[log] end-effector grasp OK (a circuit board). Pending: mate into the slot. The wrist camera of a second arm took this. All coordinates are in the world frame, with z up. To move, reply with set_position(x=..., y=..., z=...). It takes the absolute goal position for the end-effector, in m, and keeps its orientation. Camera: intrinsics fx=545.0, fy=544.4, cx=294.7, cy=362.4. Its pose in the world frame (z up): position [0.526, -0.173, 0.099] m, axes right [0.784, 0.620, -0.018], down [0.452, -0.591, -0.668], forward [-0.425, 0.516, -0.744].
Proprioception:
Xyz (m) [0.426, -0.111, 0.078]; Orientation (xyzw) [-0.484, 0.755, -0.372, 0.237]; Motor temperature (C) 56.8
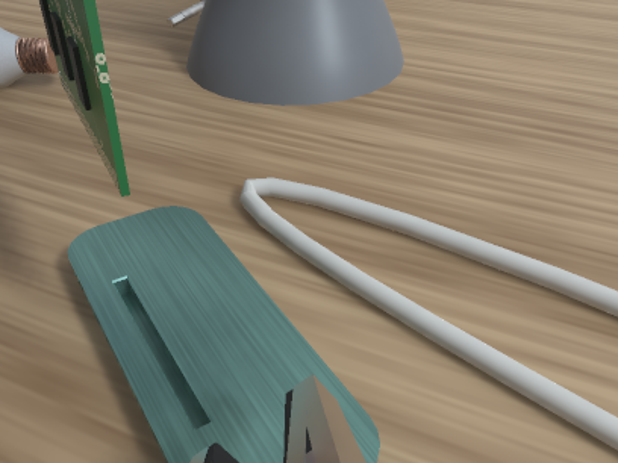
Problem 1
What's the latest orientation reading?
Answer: [-0.484, 0.755, -0.372, 0.237]
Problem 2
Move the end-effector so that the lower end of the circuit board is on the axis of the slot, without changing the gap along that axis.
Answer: set_position(x=0.447, y=-0.123, z=0.078)
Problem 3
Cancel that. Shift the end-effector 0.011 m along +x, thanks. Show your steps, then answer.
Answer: Now at [0.426, -0.111, 0.078]
Move by [0.011, 0.000, 0.000]
x: 0.426 + 0.011 = 0.437
y: -0.111 + 0.000 = -0.111
z: 0.078 + 0.000 = 0.078
Final answer: set_position(x=0.437, y=-0.111, z=0.078)
